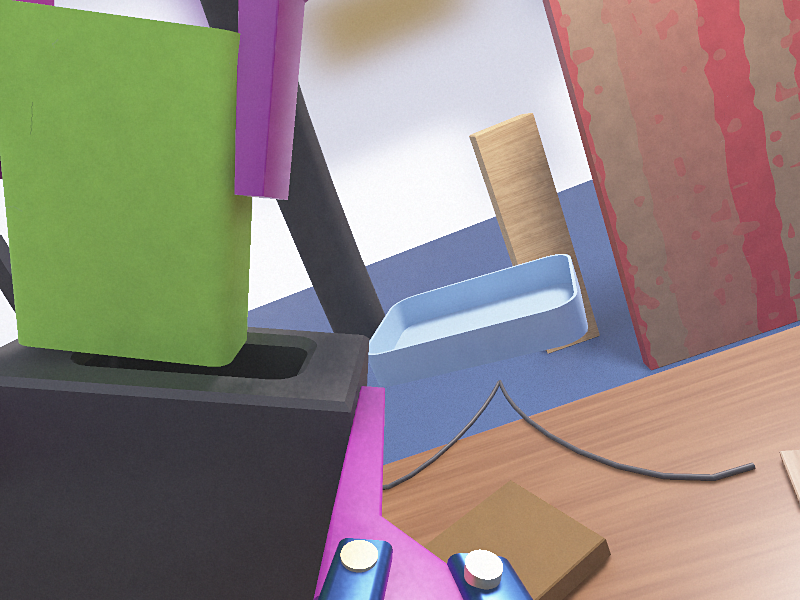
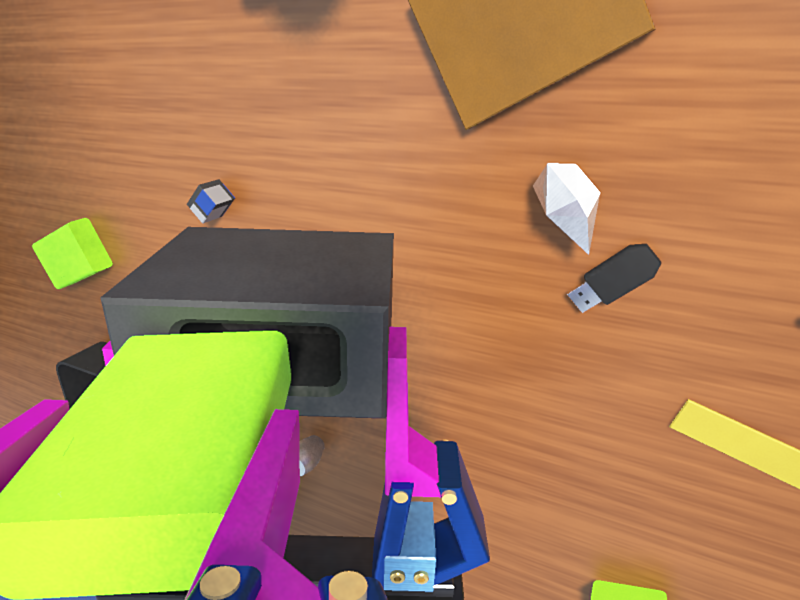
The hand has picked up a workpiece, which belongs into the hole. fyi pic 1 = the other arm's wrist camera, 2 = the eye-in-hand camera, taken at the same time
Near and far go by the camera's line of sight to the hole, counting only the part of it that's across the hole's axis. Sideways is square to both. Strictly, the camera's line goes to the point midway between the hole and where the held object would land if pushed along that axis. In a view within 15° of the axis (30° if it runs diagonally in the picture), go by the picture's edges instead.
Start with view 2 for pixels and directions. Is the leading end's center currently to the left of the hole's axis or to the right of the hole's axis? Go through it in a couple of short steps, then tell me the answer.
Leading end at (210, 362), hole at (259, 359)
Gap along the axis ≈ 1.4 mm
Pushed straight in, it lands at (212, 359)
Its miss has a component of 41.3 px left
Scale that way ≈ 3.87 px/mm
Offset = 41.3 / 3.87 = 10.7 mm
Answer: Left

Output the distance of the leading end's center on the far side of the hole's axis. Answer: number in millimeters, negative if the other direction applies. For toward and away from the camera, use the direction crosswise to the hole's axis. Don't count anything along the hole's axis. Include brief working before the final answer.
View 2: leading end at (210, 362), hole at (259, 359)
View 1: leading end at (140, 339), hole at (201, 349)
Let g be the gap along the axis, d the offset away from view 2's camera, and s the offset to the right in view 2
s ≈ -10.7 mm
In view 2 it looks 5.7 mm out along the axis: 0.57 g + 0.82 d + 0.05 s = 5.7
In view 1 it looks 3.0 mm out along the axis: 0.92 g - 0.24 d - 0.3 s = 3.0
Solving: g = 1.5 mm, d = 6.6 mm
Answer: 6.6

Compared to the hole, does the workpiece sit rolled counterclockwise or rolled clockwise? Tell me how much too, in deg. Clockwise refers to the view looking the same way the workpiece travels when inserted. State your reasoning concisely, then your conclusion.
Across its leading end, its midline runs from (130, 365) to (289, 359)
Matched to the hole, that would run from (130, 362) to (289, 362)
So it's rolled about 3° counterclockwise
Answer: Counterclockwise, 3°

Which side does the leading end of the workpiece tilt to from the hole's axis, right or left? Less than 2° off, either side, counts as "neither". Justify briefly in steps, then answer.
Leading end at (210, 362)
50 mm back along its center line: (135, 511)
If it were straight, that would be at (117, 511)
The difference has a component of 16.0 px right
At about 5.84 px/mm, that's 16.0 / 5.84 = 2.7 mm
Its tail end leans asin(2.7 / 50) = 3° that way, so its leading end points left
Answer: Left

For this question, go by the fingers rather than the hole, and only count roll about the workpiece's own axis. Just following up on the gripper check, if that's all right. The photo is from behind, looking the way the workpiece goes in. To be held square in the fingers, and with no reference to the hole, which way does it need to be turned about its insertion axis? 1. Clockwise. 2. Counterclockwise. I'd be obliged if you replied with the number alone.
1

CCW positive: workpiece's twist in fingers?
+3°
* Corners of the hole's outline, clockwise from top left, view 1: (73, 360), (124, 326), (311, 340), (291, 376)
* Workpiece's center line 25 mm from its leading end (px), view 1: (137, 220)
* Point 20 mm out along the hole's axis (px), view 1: (196, 255)
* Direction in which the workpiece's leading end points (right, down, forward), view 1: [-0.12, 0.95, 0.30]
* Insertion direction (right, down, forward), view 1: [-0.06, 0.95, 0.30]
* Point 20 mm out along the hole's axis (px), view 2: (237, 404)
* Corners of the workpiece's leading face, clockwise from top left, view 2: (123, 336), (285, 330), (292, 386), (138, 393)
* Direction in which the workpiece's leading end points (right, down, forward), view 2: [-0.05, -0.42, 0.90]
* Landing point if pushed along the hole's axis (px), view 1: (140, 346)

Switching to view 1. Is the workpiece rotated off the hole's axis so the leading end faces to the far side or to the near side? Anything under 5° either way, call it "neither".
neither

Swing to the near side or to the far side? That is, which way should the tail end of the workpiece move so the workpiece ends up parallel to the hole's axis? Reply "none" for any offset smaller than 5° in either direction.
none
